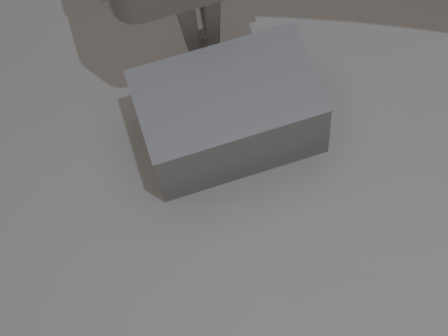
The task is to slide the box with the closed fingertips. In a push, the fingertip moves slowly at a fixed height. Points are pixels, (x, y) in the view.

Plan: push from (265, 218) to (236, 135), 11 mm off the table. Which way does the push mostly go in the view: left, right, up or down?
up

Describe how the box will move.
It slides along with almost no turn.
